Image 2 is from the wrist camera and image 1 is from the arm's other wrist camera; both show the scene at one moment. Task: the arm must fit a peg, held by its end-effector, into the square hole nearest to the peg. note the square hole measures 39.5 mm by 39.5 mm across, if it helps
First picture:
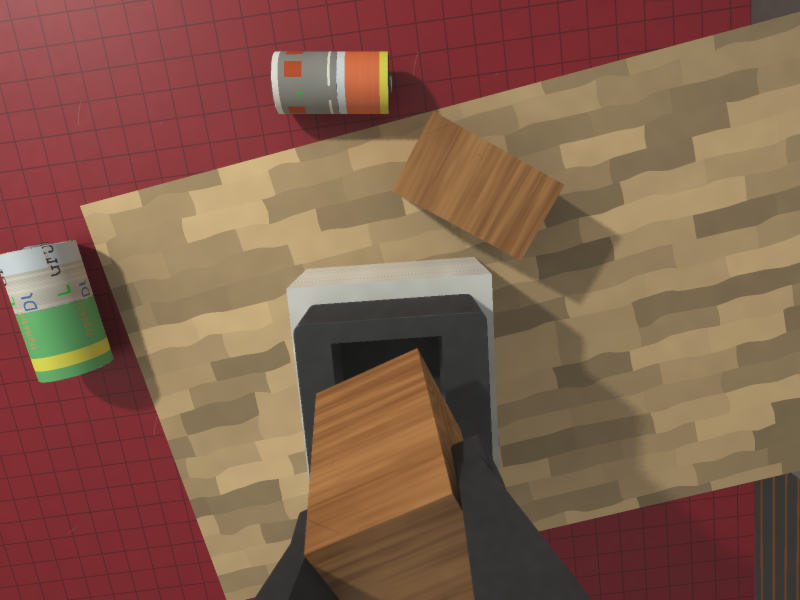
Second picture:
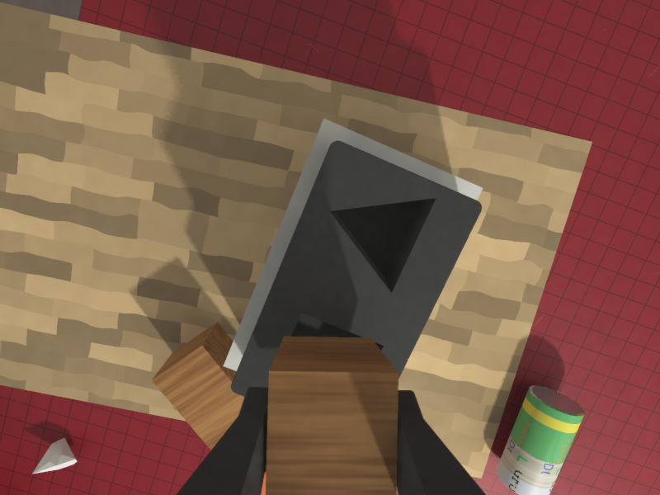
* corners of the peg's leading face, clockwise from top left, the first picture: (316, 393), (417, 348), (460, 429), (365, 469)

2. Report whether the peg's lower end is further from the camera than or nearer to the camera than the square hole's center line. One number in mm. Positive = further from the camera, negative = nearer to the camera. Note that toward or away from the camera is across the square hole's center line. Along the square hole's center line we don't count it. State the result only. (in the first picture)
1.3

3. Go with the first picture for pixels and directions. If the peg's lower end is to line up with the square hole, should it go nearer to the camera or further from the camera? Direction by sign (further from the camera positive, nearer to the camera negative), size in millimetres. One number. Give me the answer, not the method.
-1.3

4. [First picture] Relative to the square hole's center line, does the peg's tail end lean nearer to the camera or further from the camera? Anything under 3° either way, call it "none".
further

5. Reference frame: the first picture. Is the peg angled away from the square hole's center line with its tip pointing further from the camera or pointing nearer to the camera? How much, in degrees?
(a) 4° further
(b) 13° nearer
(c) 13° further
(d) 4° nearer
b
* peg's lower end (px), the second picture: (326, 381)

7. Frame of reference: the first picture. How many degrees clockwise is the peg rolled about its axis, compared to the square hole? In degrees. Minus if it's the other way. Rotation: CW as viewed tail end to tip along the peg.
-21

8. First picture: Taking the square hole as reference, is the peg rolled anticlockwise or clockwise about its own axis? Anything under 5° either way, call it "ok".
anticlockwise
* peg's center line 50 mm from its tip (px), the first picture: (405, 529)
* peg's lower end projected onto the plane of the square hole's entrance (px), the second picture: (326, 365)
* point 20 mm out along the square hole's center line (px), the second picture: (325, 390)
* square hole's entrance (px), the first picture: (390, 392)
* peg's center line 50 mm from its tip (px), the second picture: (330, 421)

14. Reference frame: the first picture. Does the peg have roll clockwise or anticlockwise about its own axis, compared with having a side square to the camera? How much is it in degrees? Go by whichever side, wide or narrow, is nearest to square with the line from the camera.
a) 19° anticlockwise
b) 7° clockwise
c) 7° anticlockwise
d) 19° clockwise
a
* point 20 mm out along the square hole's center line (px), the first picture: (389, 414)
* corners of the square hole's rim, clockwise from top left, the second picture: (301, 312), (383, 345), (348, 419), (268, 389)
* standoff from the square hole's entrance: 14.6 mm

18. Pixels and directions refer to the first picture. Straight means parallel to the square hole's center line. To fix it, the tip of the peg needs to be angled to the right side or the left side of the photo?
It needs to be angled to the right side.

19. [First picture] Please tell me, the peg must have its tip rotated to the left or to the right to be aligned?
To the right.
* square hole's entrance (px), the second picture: (325, 367)
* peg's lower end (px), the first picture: (390, 411)
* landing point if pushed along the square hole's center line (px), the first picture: (390, 395)

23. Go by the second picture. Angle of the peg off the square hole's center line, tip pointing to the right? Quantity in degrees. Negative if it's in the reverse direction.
-1
